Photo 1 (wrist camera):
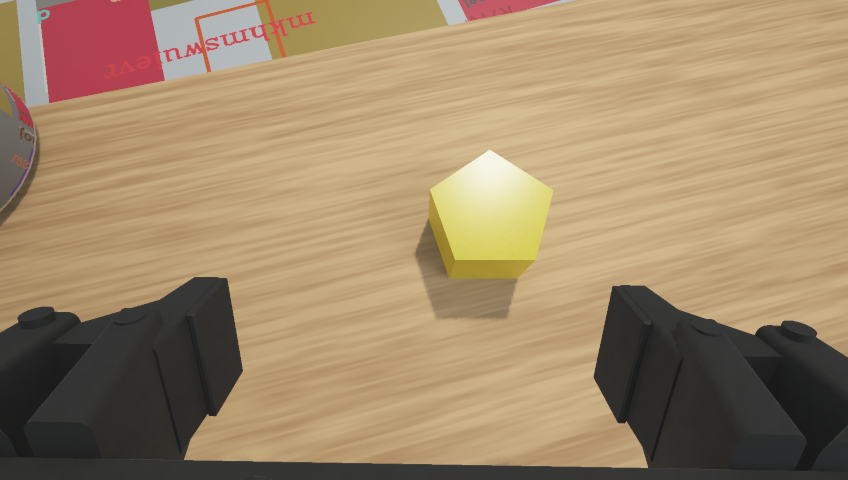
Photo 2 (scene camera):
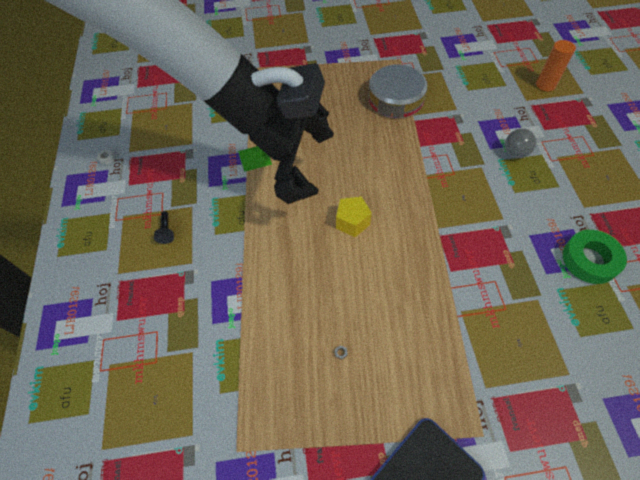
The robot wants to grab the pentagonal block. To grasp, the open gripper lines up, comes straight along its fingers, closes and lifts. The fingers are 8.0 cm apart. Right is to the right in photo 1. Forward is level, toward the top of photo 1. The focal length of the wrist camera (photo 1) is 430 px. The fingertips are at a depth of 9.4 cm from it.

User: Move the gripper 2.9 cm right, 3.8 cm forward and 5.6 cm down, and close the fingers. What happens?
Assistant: It's held firmly, and lifts cleanly.
